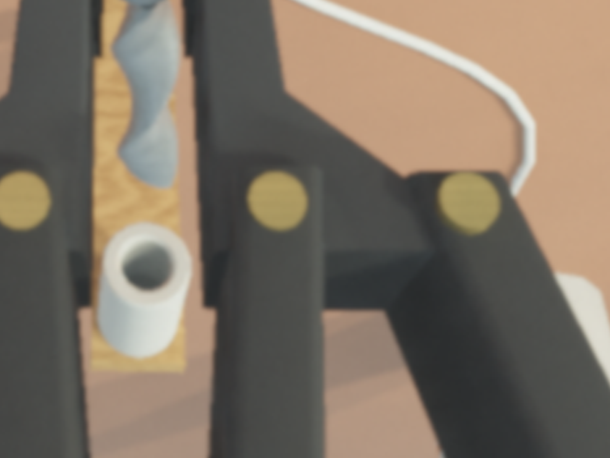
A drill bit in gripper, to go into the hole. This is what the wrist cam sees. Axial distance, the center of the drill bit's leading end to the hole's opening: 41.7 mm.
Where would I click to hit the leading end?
(147, 170)

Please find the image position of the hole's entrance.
(146, 263)

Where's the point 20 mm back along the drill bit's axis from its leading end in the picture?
(145, 81)

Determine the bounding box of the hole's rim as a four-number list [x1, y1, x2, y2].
[120, 238, 172, 289]

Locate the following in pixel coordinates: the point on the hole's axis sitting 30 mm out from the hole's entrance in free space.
(159, 189)

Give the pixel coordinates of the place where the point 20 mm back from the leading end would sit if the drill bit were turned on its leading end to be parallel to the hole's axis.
(157, 100)

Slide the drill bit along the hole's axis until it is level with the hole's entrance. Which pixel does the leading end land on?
(131, 277)

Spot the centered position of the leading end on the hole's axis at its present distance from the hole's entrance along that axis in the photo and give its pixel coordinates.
(165, 154)

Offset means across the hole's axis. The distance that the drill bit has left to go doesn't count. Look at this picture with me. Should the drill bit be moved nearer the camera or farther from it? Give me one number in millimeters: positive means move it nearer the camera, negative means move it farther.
-3.0 mm

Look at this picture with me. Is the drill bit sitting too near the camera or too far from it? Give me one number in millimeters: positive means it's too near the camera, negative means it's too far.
+3.0 mm

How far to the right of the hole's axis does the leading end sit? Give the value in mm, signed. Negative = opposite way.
-2.1

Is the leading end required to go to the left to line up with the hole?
no

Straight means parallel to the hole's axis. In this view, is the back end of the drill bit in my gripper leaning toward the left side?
Yes

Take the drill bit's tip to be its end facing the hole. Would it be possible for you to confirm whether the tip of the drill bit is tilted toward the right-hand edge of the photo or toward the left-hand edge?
It is tilted toward the right-hand edge.

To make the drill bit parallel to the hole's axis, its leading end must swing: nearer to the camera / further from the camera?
further

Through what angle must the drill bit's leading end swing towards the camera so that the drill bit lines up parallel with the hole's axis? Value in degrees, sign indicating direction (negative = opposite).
-7
